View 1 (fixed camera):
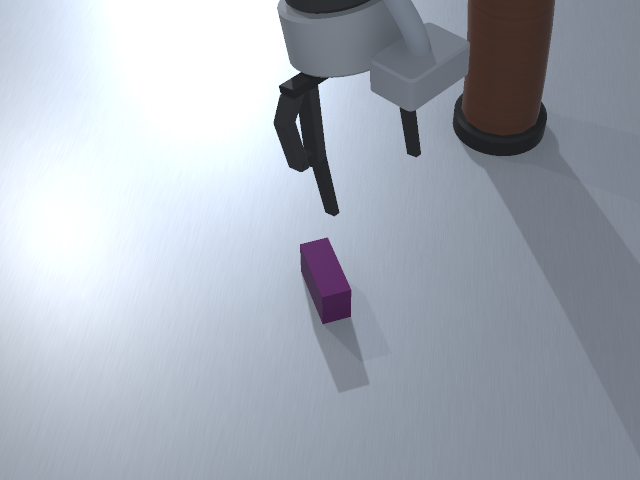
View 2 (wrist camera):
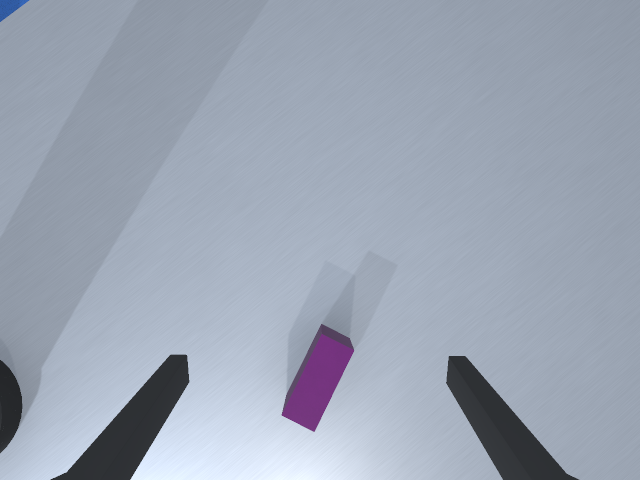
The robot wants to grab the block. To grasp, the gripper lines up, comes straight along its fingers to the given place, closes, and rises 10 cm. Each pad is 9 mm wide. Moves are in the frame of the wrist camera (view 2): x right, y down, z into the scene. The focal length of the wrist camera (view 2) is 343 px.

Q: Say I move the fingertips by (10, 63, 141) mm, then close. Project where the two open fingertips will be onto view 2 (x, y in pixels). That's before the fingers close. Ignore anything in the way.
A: (279, 383) and (387, 383)

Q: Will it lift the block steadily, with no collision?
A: Yes
